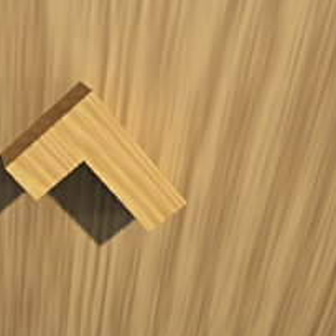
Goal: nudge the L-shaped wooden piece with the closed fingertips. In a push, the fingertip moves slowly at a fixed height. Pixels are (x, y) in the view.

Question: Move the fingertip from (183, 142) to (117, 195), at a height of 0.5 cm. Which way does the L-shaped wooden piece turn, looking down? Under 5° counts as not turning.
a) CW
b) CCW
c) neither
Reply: a
